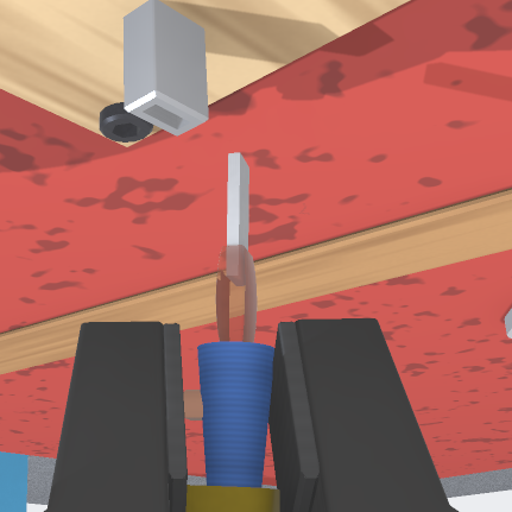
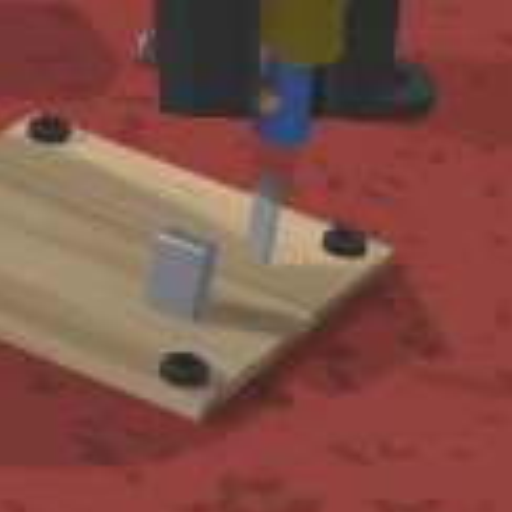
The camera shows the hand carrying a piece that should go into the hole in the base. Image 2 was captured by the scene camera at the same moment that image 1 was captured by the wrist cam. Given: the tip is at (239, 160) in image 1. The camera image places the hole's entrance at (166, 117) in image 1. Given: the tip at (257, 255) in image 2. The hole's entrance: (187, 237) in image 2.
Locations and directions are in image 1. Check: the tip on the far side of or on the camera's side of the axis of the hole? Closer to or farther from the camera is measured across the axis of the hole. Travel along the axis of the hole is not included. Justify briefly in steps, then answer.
Image 1: tip at (239, 160), hole at (166, 117)
Image 2: tip at (257, 255), hole at (187, 237)
Let g be the gap along the axis, d the offset away from image 1's camera, and s the offset to the right in image 1
s ≈ 6.9 mm
In image 1 it looks 4.6 mm out along the axis: 0.86 g + 0.51 d - 0.02 s = 4.6
In image 2 it looks -0.6 mm out along the axis: 0.9 g - 0.39 d + 0.2 s = -0.6
Solving: g = 1.1 mm, d = 7.5 mm
Final answer: Far side
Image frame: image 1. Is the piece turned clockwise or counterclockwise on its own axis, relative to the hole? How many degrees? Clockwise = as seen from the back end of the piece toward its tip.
Clockwise, 27 deg
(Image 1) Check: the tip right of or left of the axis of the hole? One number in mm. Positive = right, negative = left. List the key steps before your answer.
Tip at (239, 160), hole at (166, 117)
Gap along the axis ≈ 1.1 mm
Pushed straight in, it lands at (238, 150)
Its miss has a component of 70.0 px right
Scale that way ≈ 10.09 px/mm
Offset = 70.0 / 10.09 = 6.9 mm
Final answer: 6.9
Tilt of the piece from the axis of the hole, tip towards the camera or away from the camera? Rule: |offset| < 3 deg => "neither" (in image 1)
Towards
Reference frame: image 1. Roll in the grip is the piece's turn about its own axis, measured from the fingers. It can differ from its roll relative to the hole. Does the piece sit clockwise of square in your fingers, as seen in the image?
No
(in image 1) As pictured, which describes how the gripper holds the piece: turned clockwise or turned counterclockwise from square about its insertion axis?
It's held turned counterclockwise from square.
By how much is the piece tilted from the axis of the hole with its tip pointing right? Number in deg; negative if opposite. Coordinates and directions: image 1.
4
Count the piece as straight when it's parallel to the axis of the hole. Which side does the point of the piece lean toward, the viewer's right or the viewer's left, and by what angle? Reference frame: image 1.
The viewer's right, 4°
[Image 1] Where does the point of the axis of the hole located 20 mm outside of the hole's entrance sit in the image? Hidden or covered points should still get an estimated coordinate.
(172, 313)
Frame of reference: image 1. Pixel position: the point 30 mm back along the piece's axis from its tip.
(234, 456)
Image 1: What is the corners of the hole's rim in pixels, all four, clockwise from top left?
(142, 111), (155, 104), (191, 122), (177, 129)
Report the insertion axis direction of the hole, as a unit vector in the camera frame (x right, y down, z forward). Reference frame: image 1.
[0.00, -0.93, 0.36]
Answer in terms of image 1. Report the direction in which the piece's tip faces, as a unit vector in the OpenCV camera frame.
[0.05, -0.97, 0.24]
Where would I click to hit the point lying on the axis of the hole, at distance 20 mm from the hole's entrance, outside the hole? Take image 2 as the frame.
(212, 102)
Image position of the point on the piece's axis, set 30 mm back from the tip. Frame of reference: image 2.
(292, 63)
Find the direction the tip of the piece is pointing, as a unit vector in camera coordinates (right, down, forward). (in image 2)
[-0.15, 0.91, 0.39]
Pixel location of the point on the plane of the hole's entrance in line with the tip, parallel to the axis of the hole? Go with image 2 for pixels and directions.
(255, 262)
